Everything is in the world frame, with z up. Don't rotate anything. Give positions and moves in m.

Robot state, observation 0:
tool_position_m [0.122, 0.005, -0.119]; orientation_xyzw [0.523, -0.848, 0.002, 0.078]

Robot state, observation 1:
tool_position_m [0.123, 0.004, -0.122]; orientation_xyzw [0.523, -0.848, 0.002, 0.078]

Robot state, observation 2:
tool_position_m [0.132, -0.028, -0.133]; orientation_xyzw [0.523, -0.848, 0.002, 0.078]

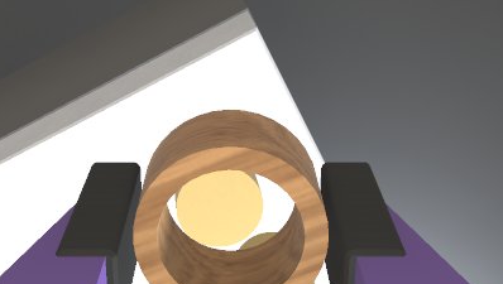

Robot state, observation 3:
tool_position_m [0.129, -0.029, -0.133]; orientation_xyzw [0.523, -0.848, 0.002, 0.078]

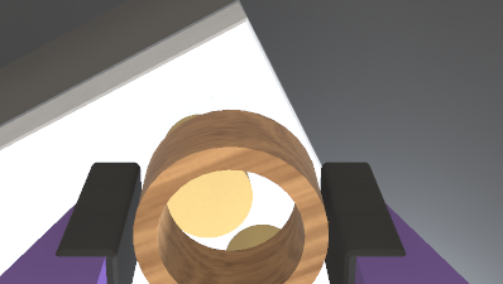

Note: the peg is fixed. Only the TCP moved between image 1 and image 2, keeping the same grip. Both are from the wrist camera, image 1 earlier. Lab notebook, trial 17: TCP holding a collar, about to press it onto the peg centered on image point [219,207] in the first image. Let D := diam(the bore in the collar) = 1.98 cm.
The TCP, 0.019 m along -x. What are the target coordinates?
[0.110, -0.029, -0.133]

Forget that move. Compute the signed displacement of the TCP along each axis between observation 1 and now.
[0.006, -0.033, -0.011]
